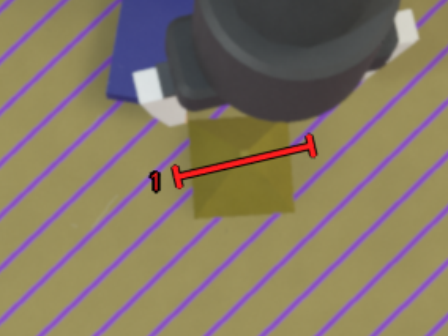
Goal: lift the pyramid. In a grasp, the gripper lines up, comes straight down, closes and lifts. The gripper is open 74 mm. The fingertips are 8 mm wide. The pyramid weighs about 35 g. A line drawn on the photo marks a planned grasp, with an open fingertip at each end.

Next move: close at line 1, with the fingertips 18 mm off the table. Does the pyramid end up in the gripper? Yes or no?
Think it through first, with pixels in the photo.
Open fingertips: (177, 176) and (311, 145)
Way in: clear.
The fingers overlap it by 17 mm from their tips.
They meet a corner or a slope.
That's too steep for friction to hold.
Answer: No
